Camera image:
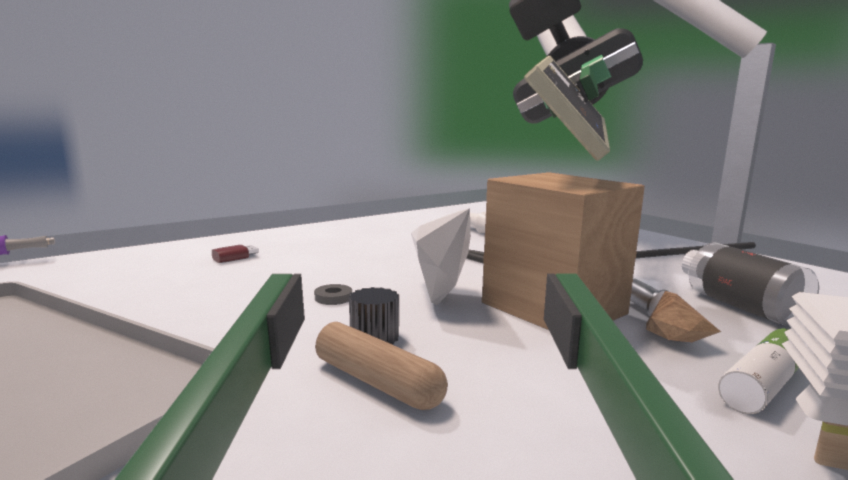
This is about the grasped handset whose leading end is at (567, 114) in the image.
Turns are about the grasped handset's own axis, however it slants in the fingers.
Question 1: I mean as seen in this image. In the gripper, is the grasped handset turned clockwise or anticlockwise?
anticlockwise

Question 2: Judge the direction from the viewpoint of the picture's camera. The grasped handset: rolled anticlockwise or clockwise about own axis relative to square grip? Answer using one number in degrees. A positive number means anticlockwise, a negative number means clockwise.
15

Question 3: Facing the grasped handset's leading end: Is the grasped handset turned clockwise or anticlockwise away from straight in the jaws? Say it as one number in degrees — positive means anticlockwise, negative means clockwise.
15
